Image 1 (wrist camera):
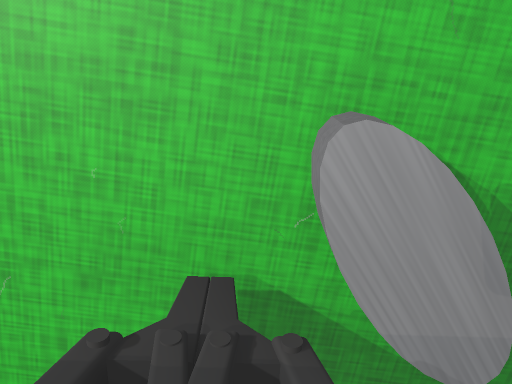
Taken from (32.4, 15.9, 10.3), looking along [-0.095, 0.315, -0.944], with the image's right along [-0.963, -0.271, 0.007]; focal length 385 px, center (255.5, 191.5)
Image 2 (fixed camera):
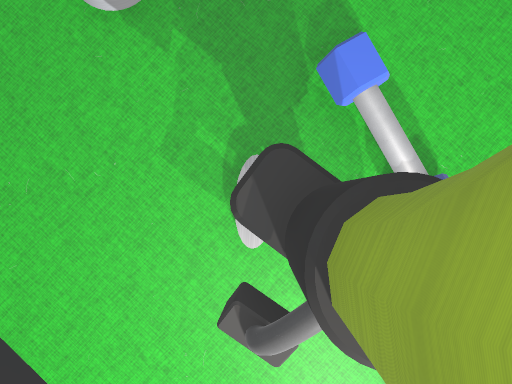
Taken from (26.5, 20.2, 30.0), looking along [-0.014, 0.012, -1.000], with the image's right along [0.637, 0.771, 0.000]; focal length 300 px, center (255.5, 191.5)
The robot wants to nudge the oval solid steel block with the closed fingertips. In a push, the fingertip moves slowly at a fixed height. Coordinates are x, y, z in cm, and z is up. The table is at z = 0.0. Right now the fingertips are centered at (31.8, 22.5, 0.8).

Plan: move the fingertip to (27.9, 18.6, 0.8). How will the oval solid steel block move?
It slides, and turns clockwise by about 35° (seen from above).
